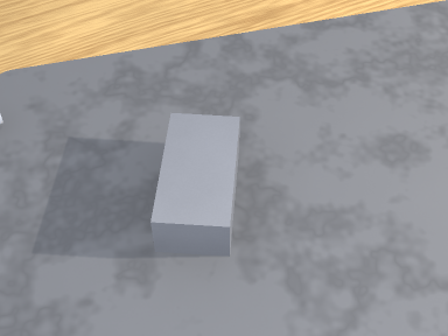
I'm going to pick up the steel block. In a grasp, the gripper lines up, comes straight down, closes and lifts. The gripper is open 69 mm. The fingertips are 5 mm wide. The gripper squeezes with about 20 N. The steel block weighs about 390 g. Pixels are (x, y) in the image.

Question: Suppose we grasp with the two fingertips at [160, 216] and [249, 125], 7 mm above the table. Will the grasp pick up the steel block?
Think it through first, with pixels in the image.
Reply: Way in: a finger hits the steel block at [161, 196].
Answer: No
